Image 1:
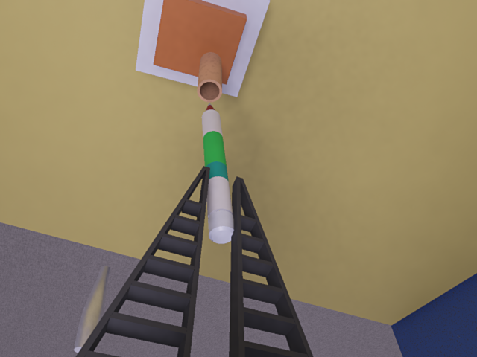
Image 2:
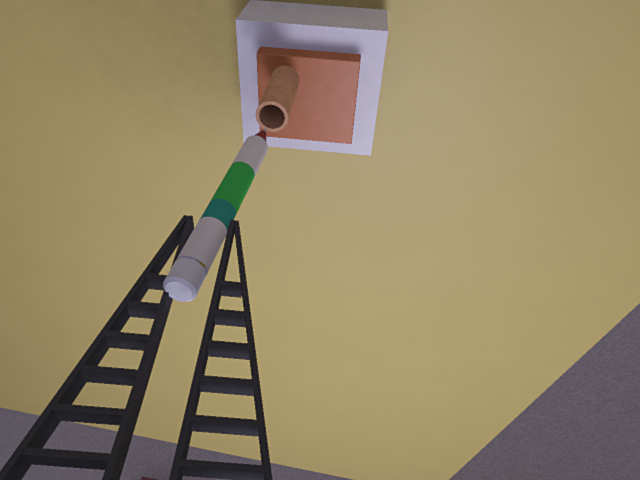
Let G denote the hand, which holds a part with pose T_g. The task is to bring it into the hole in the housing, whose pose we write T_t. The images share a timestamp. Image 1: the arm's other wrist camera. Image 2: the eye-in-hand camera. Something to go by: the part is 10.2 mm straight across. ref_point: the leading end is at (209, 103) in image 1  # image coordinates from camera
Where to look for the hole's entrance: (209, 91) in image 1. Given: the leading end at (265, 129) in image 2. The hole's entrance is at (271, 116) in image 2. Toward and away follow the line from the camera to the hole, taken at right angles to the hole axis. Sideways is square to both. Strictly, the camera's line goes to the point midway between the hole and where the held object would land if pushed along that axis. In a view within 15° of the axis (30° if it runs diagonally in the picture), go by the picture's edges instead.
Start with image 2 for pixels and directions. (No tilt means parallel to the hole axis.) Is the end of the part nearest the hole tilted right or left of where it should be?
right
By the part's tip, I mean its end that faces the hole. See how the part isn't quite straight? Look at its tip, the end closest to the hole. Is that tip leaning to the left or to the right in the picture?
Right
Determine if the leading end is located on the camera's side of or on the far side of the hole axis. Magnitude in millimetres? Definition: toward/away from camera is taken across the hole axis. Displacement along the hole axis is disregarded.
Camera's side, 1 mm
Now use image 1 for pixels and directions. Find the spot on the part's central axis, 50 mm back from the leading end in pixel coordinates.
(214, 156)
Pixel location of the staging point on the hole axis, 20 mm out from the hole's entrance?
(208, 107)
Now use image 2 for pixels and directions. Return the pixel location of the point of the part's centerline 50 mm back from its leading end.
(230, 194)
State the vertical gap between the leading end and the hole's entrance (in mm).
14 mm
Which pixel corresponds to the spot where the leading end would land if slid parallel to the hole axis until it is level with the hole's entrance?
(270, 114)
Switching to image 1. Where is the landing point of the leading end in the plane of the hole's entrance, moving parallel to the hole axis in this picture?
(210, 92)
